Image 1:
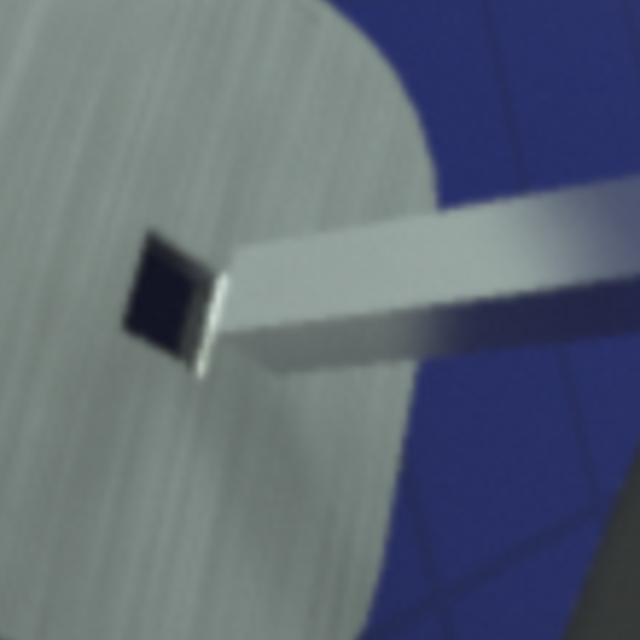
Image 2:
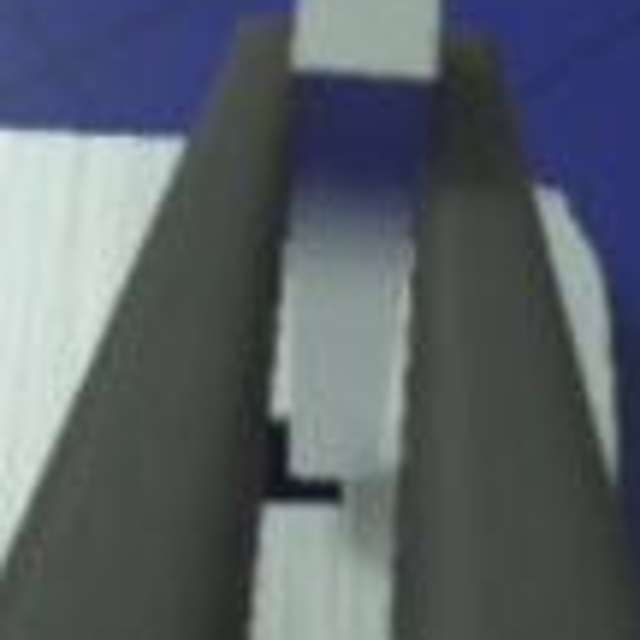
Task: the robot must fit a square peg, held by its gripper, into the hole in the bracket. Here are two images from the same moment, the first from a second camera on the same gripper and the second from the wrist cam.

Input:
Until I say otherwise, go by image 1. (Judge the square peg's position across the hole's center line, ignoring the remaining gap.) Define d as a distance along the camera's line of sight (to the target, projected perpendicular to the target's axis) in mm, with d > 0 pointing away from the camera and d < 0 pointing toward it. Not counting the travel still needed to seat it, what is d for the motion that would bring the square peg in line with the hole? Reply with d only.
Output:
-2.6
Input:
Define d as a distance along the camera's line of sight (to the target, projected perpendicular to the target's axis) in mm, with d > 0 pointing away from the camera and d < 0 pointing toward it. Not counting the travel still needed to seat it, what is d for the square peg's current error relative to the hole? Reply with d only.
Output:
2.6
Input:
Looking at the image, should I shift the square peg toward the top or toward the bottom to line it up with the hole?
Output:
Shift it toward the top of the image.
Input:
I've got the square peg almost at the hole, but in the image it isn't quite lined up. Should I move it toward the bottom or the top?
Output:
top
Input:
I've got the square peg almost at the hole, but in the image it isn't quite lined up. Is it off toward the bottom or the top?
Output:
bottom
